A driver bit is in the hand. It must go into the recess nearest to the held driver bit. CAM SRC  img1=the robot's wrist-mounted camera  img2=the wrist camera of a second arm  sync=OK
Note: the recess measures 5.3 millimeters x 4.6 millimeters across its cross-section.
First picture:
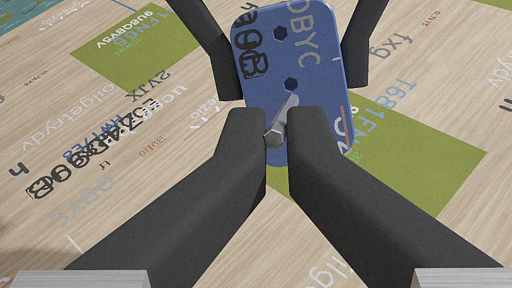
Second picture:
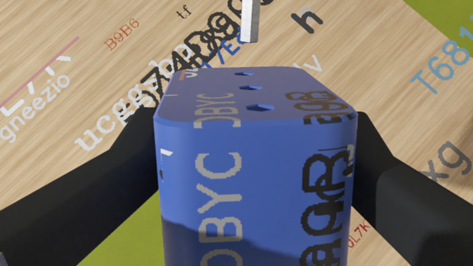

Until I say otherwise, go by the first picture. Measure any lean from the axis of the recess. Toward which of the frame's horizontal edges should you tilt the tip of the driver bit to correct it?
Toward the top edge
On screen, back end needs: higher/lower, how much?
Lower, 5.5°
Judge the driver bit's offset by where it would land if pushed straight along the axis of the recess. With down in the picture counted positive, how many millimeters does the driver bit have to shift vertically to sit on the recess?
-3.1 mm
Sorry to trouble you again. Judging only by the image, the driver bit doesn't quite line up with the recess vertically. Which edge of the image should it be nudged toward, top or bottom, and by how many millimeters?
Top, 3.1 mm
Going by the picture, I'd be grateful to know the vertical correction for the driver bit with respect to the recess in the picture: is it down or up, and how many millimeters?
Up, 3.1 mm
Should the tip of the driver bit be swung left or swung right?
It should be swung left.
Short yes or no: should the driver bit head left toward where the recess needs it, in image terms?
Yes
